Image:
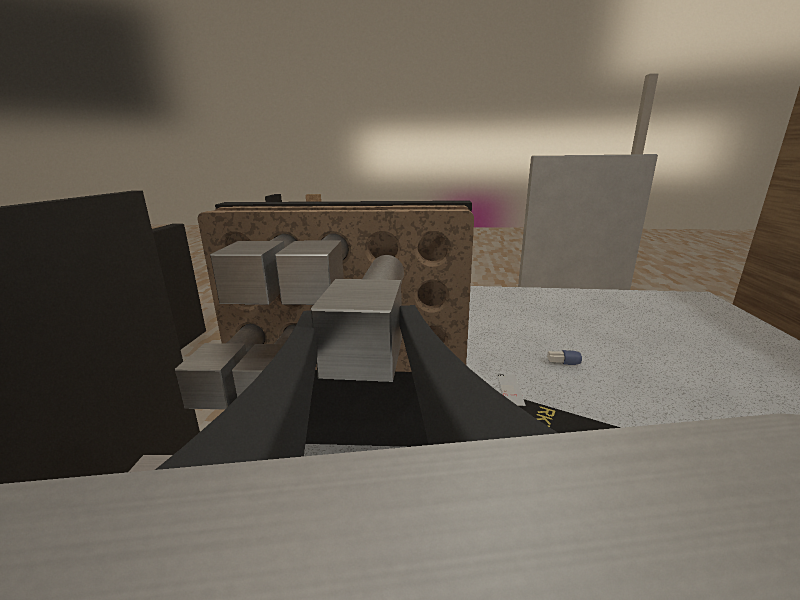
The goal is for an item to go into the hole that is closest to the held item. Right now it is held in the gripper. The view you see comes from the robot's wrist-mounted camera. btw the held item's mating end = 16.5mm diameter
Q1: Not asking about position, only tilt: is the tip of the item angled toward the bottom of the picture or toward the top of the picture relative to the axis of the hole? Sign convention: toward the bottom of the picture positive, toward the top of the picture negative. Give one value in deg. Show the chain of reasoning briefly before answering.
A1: Tip at [387, 270]
50 mm back along its center line: [369, 310]
If it were straight, that would be at [375, 309]
The difference has a component of 0.6 px toward the bottom of the picture
At about 2.55 px/mm, that's 0.6 / 2.55 = 0.2 mm
Its tail end leans asin(0.2 / 50) = 0° that way
Answer: 0
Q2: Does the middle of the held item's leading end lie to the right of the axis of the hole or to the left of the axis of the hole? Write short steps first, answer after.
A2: Tip at [387, 270], hole at [382, 249]
Gap along the axis ≈ 42.0 mm
Pushed straight in, it lands at [393, 250]
Its miss has a component of 10.9 px to the right
Scale that way ≈ 1.71 px/mm
Offset = 10.9 / 1.71 = 6.4 mm
Answer: right
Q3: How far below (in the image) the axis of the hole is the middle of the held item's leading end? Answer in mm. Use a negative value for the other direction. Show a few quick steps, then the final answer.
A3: Tip at [387, 270], hole at [382, 249]
Gap along the axis ≈ 42.0 mm
Pushed straight in, it lands at [393, 250]
Its miss has a component of 1.2 px toward the bottom of the picture
Scale that way ≈ 1.68 px/mm
Offset = 1.2 / 1.68 = 0.7 mm
Answer: 0.7
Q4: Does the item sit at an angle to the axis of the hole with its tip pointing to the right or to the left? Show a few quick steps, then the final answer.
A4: Tip at [387, 270]
50 mm back along its center line: [369, 310]
If it were straight, that would be at [375, 309]
The difference has a component of 6.4 px to the left
At about 2.73 px/mm, that's 6.4 / 2.73 = 2.3 mm
Its tail end leans asin(2.3 / 50) = 3° that way, so its tip points to the right
Answer: right
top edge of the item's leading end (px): [387, 257]
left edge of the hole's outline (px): [367, 248]
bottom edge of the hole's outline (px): [382, 263]
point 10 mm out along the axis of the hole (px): [381, 253]
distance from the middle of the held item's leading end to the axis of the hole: 6.4 mm
